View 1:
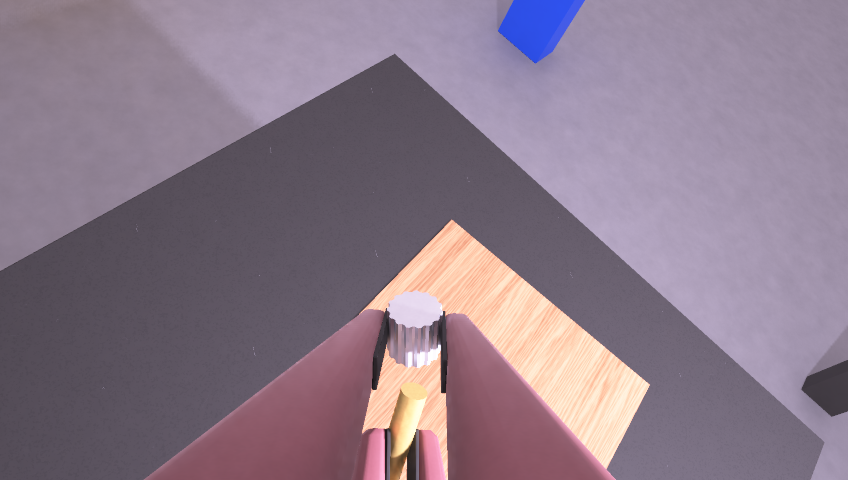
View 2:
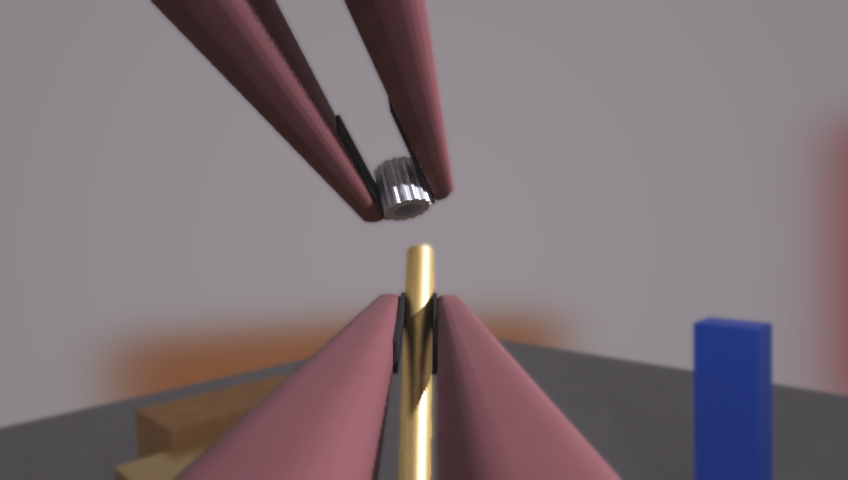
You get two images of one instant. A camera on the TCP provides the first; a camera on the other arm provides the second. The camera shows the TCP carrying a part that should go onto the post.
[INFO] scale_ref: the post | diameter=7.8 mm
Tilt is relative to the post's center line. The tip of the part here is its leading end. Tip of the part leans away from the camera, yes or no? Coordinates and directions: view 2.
Yes

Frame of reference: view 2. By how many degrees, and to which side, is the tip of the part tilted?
16° to the right

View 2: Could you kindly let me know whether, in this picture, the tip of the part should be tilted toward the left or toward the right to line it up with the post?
The tip should be tilted toward the left.

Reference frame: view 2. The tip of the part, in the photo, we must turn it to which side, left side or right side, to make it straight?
left

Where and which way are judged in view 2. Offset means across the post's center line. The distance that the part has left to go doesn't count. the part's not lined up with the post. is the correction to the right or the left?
to the right
